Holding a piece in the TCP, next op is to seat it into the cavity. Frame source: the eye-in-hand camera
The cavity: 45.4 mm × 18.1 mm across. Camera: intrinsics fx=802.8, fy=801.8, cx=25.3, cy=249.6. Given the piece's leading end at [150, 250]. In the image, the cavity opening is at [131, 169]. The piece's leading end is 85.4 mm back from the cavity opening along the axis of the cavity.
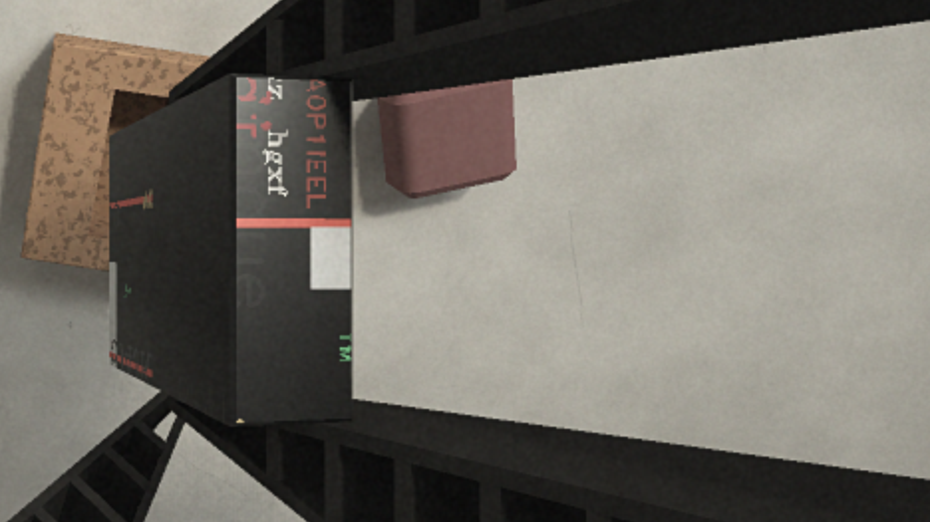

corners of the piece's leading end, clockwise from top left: [111, 139], [188, 140], [188, 359], [111, 361]
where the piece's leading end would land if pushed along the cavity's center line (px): [124, 147]
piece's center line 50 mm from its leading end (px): [272, 250]

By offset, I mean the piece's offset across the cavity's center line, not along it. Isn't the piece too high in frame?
Yes

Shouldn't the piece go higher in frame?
No
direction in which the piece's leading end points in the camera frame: [-0.17, 0.00, 0.99]

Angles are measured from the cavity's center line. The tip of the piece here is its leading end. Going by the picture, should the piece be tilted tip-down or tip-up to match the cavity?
tip-up

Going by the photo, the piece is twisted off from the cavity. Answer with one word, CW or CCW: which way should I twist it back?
CW
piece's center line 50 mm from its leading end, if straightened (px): [183, 379]
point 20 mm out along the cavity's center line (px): [136, 188]
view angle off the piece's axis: 19 degrees
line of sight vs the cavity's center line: 15 degrees
